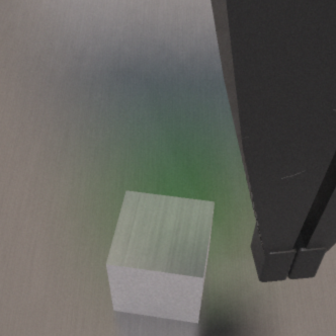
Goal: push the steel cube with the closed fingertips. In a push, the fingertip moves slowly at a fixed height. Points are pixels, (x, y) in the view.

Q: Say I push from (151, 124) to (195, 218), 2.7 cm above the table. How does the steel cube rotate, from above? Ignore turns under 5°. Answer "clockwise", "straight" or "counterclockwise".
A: clockwise
